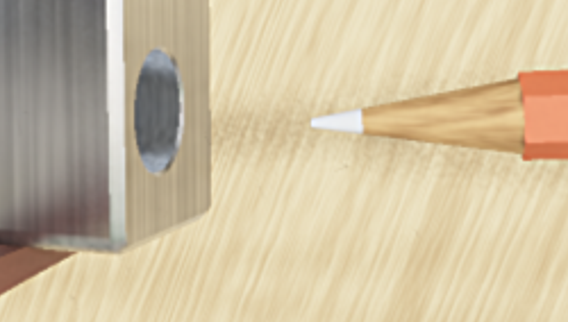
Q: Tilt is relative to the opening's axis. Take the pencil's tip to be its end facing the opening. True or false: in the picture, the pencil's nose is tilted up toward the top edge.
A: False

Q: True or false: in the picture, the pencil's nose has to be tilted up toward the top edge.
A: True

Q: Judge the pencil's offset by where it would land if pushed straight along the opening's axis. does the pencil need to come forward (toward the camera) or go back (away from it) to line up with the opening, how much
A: back, 11.5 mm

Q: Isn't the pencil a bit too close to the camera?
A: Yes

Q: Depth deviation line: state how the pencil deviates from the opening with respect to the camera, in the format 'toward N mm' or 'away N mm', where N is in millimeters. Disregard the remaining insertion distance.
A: toward 11.5 mm

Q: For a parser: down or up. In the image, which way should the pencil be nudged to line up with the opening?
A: up

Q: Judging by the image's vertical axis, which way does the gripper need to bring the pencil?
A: Up

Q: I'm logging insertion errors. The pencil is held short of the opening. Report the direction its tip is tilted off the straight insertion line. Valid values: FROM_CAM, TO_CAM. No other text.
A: TO_CAM

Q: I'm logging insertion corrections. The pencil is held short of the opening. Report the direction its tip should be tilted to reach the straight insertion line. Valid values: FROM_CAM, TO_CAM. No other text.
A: FROM_CAM

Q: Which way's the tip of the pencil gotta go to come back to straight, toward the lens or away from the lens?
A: Away
